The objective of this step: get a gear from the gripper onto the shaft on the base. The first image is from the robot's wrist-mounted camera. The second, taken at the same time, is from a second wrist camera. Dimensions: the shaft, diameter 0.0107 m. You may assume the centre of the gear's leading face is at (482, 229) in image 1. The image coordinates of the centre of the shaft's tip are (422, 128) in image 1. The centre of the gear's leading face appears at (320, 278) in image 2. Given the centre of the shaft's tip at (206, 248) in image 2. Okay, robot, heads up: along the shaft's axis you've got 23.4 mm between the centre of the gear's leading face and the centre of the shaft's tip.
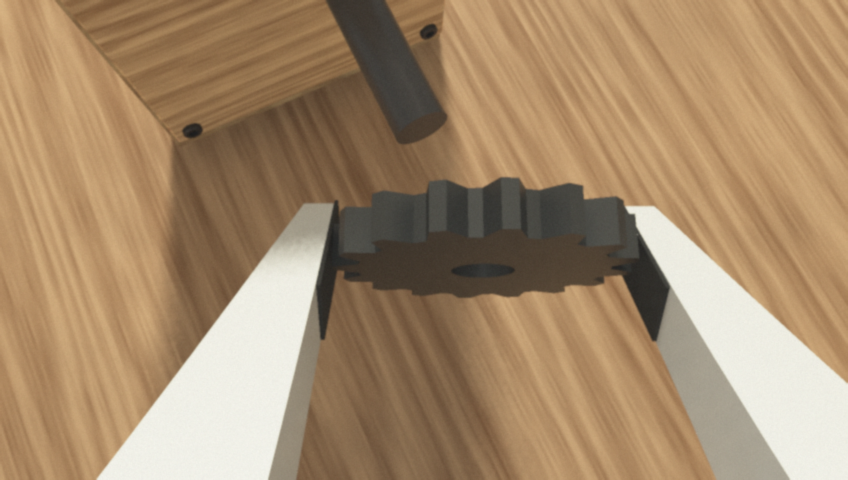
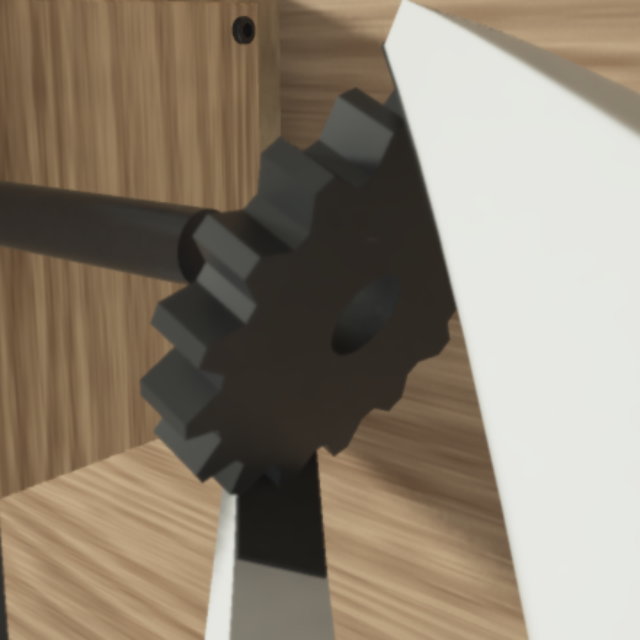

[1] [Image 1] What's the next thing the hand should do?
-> Tilt the gear's tail end 25° to the right and 7° further from the camera, pivoting on its leading end. Shift the gear 1 mm to the left and 5 mm further from the camera. Then guide it straight on.
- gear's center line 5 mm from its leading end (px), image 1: (482, 257)
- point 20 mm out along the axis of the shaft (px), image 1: (470, 220)
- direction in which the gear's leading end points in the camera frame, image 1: [0.00, -0.96, 0.27]
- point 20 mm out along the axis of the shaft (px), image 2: (323, 268)
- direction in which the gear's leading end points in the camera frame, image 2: [-0.66, -0.55, 0.51]
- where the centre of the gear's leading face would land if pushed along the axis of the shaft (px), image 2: (180, 253)
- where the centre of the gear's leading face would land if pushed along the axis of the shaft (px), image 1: (423, 117)
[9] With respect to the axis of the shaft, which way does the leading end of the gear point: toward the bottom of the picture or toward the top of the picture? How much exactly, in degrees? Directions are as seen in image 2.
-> 25° up
